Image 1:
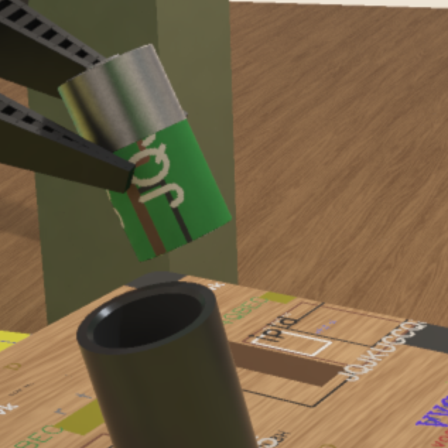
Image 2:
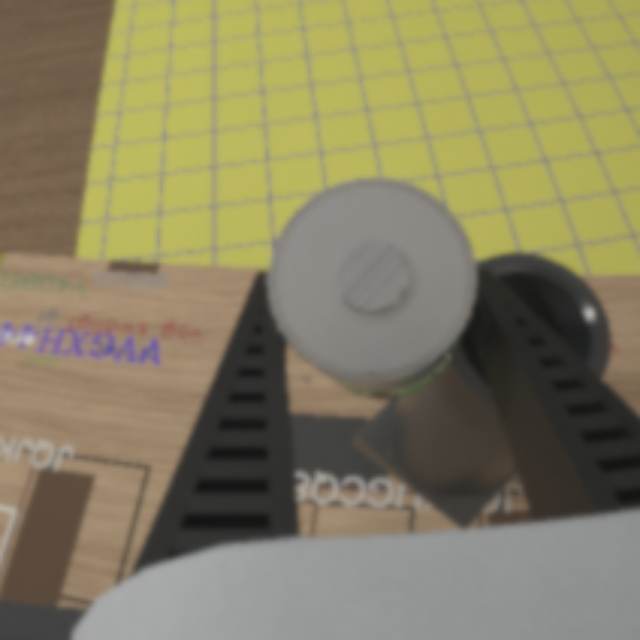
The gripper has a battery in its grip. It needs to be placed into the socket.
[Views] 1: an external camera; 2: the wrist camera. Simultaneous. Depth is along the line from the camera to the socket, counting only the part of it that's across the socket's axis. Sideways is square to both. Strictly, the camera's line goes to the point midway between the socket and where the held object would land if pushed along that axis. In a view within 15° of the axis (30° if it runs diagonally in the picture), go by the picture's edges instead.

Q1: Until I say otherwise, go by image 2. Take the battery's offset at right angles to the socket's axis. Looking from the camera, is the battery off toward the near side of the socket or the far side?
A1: Near side
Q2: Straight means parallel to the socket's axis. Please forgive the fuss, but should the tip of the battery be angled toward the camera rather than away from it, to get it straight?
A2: Yes
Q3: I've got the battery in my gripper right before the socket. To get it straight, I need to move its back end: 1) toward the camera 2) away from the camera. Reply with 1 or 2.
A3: 2
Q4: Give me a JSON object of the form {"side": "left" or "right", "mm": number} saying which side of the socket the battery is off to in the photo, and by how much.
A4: {"side": "left", "mm": 30.7}
